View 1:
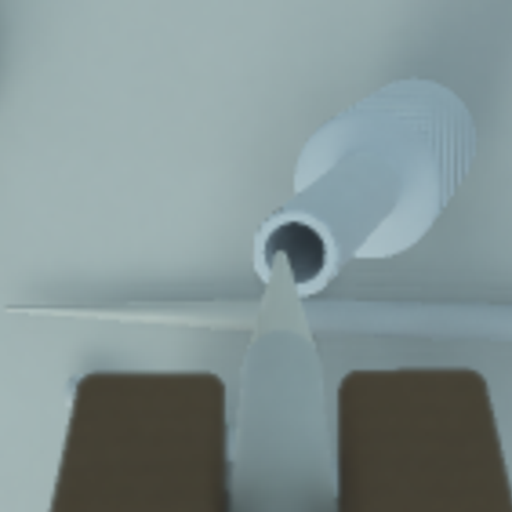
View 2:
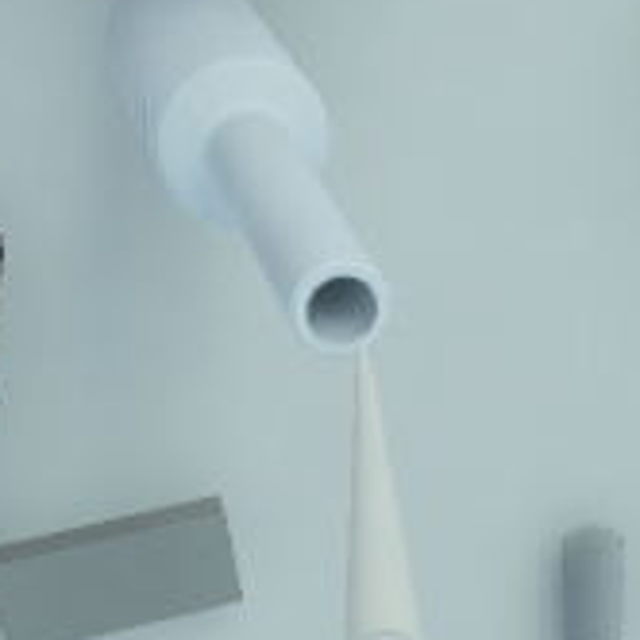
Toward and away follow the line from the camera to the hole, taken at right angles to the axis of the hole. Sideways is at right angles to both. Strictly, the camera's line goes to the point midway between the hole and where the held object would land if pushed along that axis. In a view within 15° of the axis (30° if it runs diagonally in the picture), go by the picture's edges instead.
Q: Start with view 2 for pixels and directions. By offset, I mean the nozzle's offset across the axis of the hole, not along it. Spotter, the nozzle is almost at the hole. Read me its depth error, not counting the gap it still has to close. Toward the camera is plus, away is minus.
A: -1.1 mm
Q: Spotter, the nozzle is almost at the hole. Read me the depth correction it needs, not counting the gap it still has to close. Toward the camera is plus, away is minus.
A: +1.1 mm
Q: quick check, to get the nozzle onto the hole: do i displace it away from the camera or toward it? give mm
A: toward the camera, 1.1 mm
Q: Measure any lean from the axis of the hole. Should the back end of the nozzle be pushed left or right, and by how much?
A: Right, 11°
